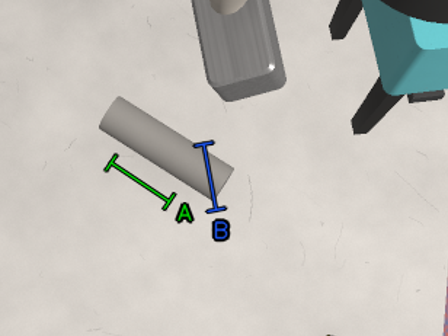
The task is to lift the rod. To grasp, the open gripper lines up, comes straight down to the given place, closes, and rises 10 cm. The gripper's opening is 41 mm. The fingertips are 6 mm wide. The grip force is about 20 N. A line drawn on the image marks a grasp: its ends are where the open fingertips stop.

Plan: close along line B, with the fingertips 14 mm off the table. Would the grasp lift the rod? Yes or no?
No
